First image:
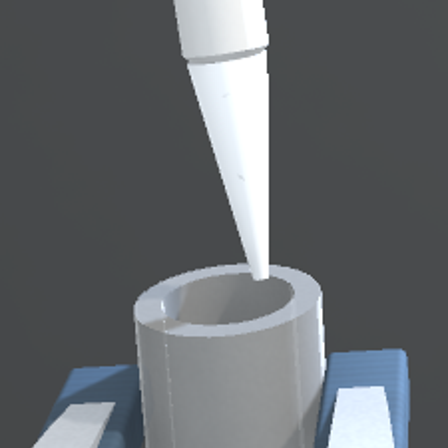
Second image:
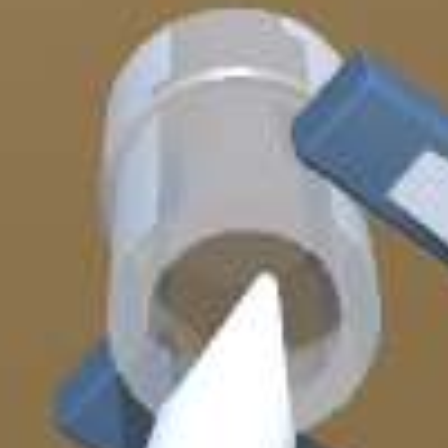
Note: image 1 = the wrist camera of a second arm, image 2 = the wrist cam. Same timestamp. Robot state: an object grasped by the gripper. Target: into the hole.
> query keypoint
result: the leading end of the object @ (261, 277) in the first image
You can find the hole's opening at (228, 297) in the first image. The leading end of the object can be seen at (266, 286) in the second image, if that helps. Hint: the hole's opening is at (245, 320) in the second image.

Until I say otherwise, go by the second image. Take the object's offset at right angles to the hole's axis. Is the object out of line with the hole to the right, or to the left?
right

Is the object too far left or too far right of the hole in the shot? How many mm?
Right, 1.9 mm
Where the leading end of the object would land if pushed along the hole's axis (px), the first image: (262, 293)
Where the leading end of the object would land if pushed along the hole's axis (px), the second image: (265, 277)

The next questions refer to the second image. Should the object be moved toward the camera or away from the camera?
away from the camera

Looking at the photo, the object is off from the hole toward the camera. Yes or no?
Yes
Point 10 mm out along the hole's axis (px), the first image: (222, 222)
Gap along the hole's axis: 2.0 mm
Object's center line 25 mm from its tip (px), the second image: (231, 415)
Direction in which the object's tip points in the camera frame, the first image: [0.14, 0.99, 0.09]

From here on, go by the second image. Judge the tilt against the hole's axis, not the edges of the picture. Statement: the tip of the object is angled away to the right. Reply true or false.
true

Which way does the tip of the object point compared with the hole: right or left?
Right

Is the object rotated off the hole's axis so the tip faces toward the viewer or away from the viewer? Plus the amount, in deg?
Toward, 1 degree
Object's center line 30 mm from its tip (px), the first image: (225, 45)
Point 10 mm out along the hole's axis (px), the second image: (247, 367)
